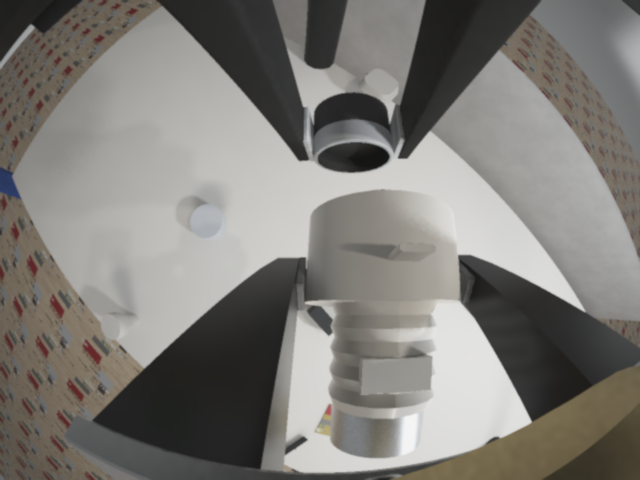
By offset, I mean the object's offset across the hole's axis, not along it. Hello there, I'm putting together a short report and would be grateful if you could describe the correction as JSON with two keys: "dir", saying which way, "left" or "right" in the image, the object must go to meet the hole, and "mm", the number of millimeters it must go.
{"dir": "left", "mm": 10.1}

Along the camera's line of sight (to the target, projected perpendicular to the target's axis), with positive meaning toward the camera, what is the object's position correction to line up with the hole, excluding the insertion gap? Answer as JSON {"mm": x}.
{"mm": -2.7}

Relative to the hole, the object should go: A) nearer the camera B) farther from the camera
B

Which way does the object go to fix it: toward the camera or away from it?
Away from the camera, 2.7 mm.

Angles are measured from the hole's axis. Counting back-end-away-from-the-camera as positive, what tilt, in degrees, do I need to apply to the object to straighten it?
9 degrees

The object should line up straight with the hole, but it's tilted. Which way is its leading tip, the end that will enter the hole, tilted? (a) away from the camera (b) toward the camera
a
